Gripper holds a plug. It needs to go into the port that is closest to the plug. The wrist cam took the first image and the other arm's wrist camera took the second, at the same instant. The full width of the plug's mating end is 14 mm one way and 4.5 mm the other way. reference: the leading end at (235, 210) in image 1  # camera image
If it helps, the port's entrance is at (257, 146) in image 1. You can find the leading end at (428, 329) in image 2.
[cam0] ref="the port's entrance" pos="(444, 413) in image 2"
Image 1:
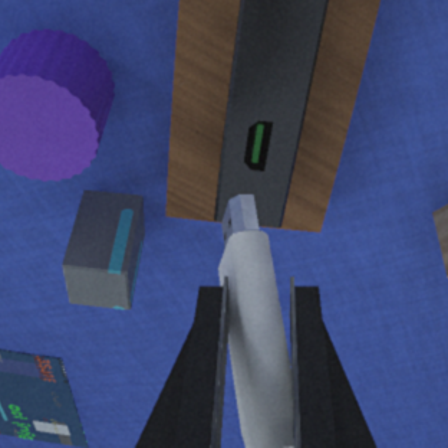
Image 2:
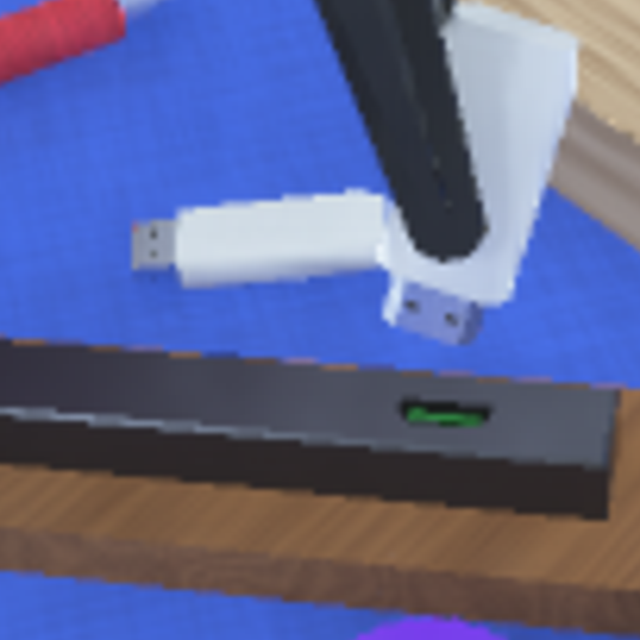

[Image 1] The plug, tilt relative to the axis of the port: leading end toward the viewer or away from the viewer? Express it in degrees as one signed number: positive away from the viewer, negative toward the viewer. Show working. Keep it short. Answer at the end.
If it were straight, the plug would be seen about 45° from end-on
It's seen about 62° from end-on
Its tail end leans 62 - 45 = 17° away from the viewer, so its leading end points toward the viewer
=> -17
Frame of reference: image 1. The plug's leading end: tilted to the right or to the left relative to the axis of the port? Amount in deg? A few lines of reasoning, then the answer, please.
Leading end at (235, 210)
30 mm back along its center line: (257, 353)
If it were straight, that would be at (228, 333)
The difference has a component of 30.1 px to the right
At about 5.69 px/mm, that's 30.1 / 5.69 = 5.3 mm
Its tail end leans asin(5.3 / 30) = 10° that way, so its leading end points to the left
=> left, 10 degrees
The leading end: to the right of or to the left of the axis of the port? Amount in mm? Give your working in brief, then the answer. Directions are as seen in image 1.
Leading end at (235, 210), port at (257, 146)
Gap along the axis ≈ 21.3 mm
Pushed straight in, it lands at (240, 143)
Its miss has a component of 17.5 px to the left
Scale that way ≈ 4.43 px/mm
Offset = 17.5 / 4.43 = 4.0 mm
=> left, 4.0 mm
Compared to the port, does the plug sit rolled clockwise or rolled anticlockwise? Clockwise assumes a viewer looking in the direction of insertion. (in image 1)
clockwise
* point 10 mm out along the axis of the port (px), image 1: (256, 176)
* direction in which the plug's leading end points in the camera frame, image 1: [-0.16, -0.78, 0.61]
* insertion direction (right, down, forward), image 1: [0.00, -0.57, 0.82]
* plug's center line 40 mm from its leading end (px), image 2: (498, 87)
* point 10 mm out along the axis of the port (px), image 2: (440, 367)
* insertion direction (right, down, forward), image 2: [0.07, 0.72, 0.69]
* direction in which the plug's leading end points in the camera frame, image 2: [-0.24, 0.79, 0.56]
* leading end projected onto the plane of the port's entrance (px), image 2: (437, 431)
